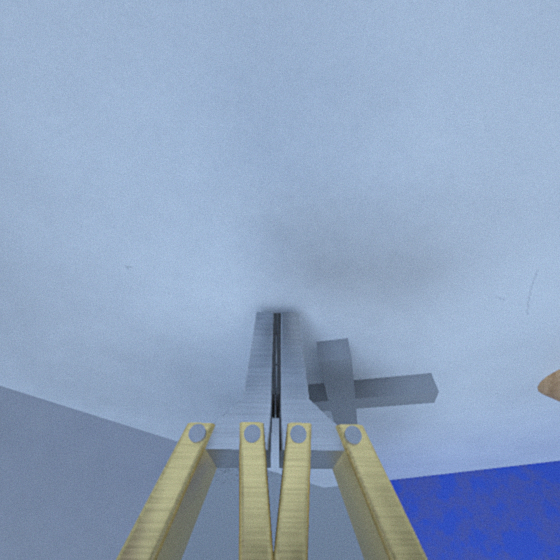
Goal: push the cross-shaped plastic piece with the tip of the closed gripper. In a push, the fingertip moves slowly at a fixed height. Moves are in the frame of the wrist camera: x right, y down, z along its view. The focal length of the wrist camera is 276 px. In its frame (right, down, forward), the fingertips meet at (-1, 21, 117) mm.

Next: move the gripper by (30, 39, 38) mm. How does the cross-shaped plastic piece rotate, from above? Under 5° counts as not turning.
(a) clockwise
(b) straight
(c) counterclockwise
a
